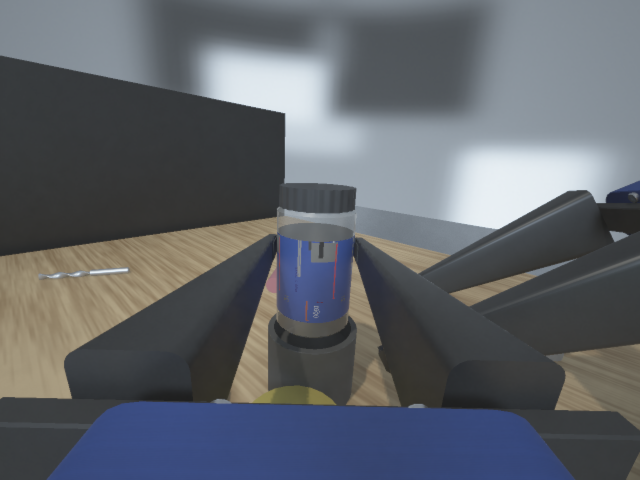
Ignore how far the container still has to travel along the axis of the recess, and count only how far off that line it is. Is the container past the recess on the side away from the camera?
No
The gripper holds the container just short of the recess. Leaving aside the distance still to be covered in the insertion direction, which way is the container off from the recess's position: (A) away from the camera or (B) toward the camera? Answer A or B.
B
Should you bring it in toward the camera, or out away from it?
Out away from it
